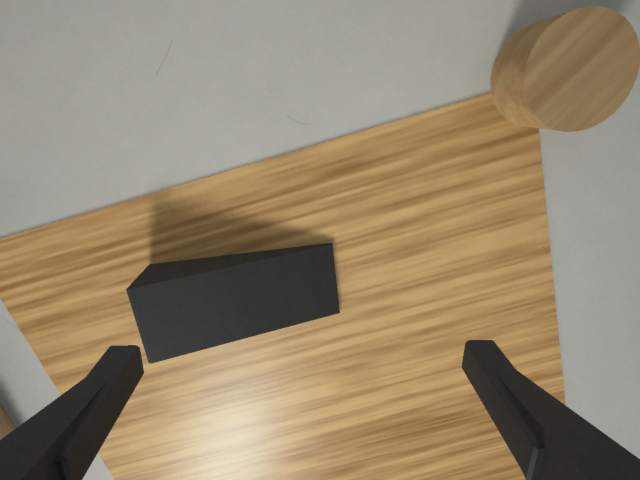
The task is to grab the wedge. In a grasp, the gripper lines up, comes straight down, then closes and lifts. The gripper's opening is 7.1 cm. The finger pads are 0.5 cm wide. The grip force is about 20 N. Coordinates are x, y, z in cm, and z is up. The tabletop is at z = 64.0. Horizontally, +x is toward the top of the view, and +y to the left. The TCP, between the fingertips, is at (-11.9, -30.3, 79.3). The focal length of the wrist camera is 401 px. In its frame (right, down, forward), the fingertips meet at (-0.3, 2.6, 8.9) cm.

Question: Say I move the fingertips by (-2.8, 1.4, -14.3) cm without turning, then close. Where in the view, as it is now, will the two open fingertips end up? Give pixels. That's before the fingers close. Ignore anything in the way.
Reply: (219, 248) and (342, 247)

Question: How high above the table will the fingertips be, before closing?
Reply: 1.0 cm

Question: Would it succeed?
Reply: No

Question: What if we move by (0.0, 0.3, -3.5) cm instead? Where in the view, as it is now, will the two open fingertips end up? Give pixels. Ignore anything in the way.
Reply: (175, 288) and (409, 286)

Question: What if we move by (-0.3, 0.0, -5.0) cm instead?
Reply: (200, 275) and (407, 273)

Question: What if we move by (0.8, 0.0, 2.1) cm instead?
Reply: (86, 397) and (514, 389)

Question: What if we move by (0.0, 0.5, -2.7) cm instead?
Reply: (159, 301) and (410, 299)

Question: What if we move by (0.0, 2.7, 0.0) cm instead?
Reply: (16, 362) and (343, 356)

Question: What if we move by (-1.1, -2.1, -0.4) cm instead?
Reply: (246, 385) and (537, 380)
